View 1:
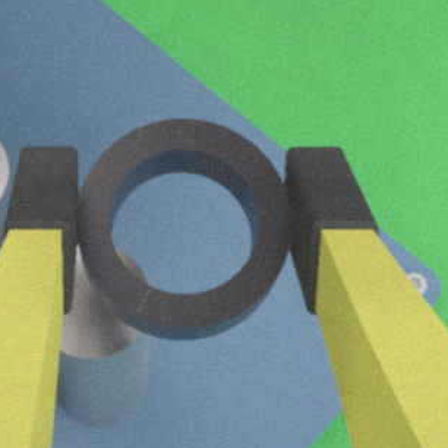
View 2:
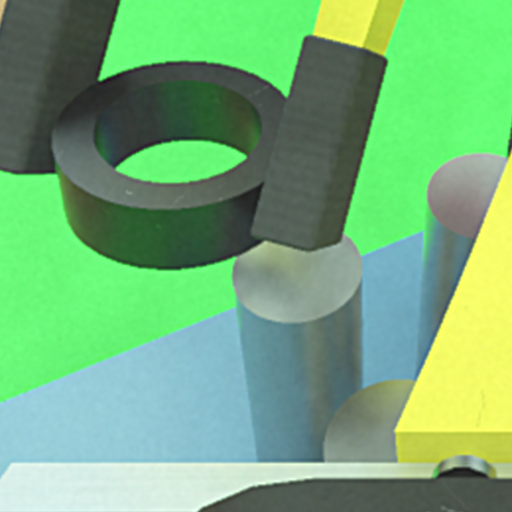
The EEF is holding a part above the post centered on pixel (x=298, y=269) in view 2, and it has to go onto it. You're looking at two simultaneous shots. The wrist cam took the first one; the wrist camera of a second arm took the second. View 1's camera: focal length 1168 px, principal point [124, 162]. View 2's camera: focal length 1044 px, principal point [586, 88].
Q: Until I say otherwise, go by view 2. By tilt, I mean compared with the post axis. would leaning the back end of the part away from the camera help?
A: no
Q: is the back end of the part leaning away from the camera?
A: yes
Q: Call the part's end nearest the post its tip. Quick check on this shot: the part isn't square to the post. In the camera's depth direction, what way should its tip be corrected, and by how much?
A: Away from the camera, 5°
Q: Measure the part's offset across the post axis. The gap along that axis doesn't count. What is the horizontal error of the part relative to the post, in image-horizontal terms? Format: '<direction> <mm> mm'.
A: left 13.8 mm
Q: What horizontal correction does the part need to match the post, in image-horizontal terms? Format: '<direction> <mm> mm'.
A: right 13.8 mm
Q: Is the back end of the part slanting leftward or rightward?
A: It slants rightward.
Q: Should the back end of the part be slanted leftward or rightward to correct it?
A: It should be slanted leftward.
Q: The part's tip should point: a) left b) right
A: b
